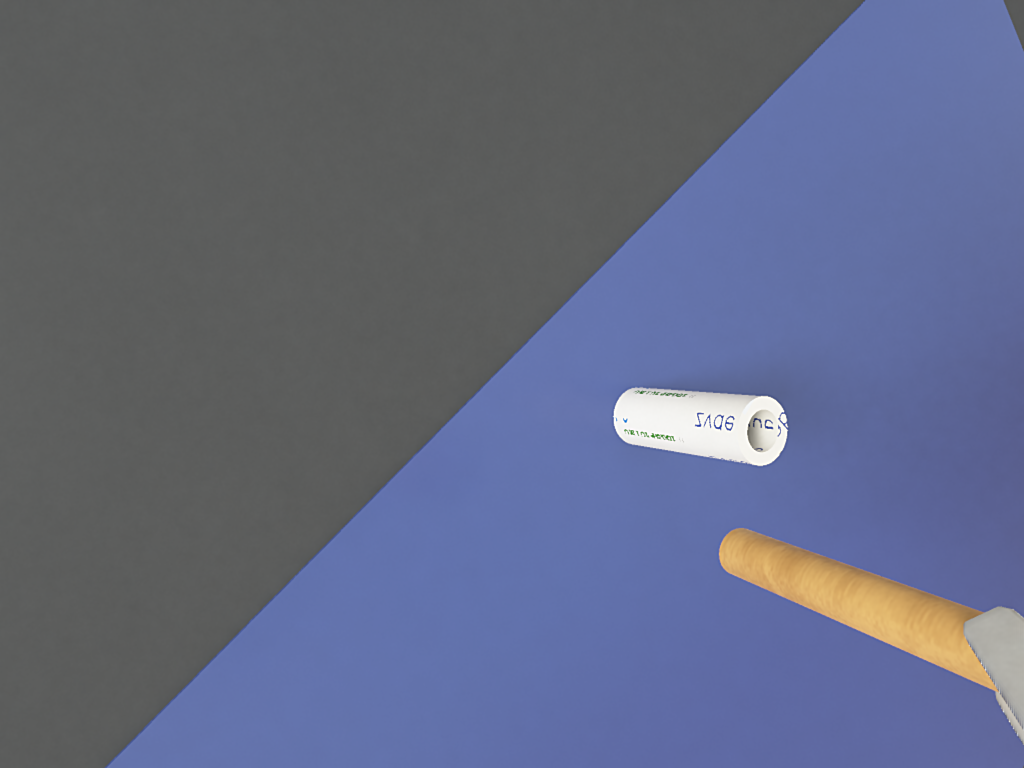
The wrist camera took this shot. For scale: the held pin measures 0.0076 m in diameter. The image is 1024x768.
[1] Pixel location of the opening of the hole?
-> [762, 430]

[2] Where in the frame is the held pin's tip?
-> [739, 551]

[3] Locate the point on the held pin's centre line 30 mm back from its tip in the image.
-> [885, 609]

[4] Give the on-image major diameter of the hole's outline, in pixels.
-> 43 px

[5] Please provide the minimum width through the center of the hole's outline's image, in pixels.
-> 31 px

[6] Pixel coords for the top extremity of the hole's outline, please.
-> [766, 409]

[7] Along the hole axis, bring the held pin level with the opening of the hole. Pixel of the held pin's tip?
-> [674, 532]

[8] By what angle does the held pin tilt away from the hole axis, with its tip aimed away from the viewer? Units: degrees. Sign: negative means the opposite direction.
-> 7

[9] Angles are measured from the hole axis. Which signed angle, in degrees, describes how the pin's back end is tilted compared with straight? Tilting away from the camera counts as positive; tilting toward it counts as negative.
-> -7°

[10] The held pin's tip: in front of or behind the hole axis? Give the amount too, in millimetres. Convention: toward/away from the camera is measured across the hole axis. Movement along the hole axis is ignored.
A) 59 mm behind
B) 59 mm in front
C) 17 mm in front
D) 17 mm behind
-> C

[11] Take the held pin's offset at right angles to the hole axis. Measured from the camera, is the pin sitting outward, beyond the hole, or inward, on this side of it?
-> Inward

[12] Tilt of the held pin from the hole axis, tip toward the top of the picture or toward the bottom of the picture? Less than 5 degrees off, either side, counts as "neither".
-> neither

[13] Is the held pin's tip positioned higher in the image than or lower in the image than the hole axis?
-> lower
